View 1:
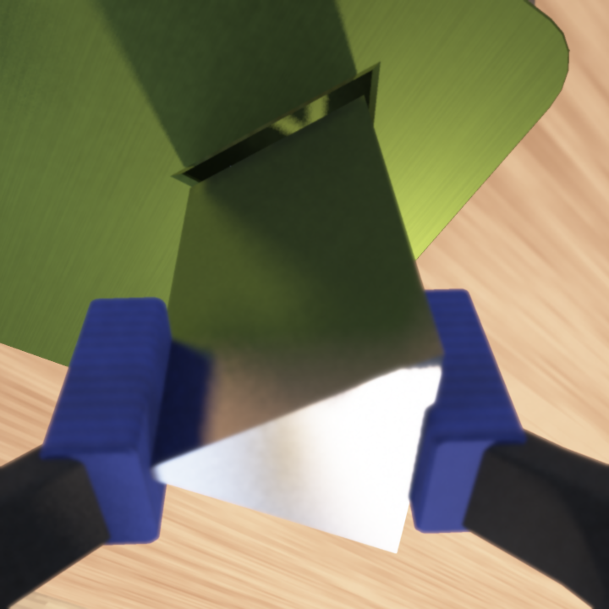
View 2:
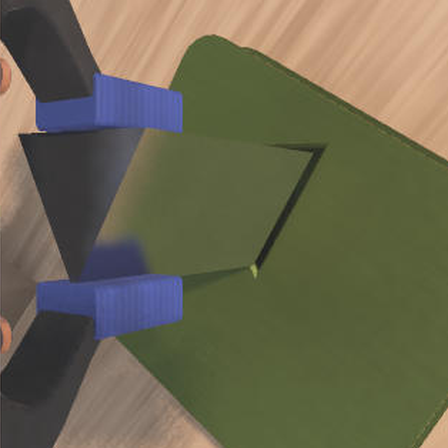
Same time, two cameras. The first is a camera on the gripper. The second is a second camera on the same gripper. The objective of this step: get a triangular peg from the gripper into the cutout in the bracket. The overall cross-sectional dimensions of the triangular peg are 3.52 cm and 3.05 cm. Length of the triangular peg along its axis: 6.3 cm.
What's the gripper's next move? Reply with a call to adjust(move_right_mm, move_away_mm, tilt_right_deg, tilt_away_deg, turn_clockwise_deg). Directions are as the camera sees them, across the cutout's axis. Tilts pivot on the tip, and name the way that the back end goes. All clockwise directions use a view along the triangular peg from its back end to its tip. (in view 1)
adjust(0.6, -0.8, 0, 0, 0)

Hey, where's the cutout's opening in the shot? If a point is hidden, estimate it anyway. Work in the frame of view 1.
(302, 176)

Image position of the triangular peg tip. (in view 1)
(300, 188)

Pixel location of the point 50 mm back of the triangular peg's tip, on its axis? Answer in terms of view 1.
(317, 386)

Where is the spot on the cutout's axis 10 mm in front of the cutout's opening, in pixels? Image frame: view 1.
(305, 204)

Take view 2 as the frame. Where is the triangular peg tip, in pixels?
(254, 191)

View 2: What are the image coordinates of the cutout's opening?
(257, 189)

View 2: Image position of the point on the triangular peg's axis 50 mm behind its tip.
(123, 186)

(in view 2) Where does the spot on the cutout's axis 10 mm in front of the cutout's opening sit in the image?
(237, 188)

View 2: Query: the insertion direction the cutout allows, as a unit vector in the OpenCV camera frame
[0.55, 0.00, 0.84]

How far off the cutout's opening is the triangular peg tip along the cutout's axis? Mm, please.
2.8 mm

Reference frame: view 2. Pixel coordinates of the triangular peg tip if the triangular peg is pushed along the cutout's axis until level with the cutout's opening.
(260, 191)

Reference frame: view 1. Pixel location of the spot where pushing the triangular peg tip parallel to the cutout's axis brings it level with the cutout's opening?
(299, 180)

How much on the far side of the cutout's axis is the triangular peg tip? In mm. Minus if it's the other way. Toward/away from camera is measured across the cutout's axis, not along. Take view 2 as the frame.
-0.9

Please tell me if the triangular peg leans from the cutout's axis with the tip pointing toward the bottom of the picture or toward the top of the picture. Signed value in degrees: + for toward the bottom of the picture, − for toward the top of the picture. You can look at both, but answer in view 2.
0
